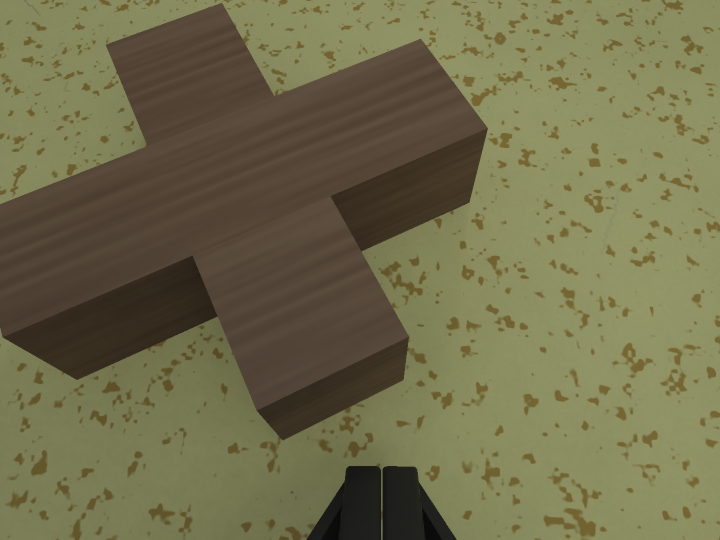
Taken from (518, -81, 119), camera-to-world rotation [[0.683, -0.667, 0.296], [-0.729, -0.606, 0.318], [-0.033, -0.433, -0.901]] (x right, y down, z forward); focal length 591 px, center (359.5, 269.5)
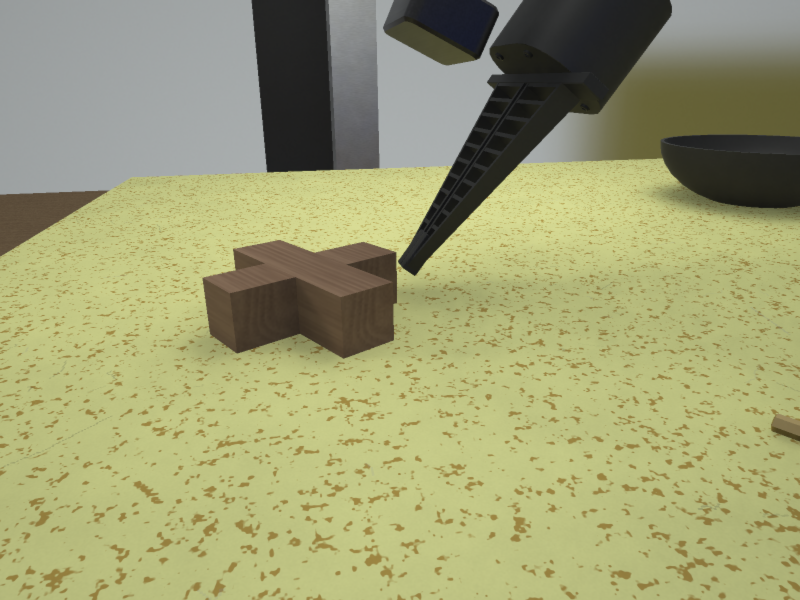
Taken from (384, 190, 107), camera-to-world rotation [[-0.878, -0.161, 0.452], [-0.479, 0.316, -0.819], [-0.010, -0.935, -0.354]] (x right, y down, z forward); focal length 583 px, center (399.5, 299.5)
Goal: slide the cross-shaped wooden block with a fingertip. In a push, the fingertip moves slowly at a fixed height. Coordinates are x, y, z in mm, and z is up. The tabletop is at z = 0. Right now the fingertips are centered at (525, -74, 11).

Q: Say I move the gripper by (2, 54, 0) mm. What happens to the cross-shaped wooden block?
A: It slides, and turns clockwise by about 30° (seen from above).
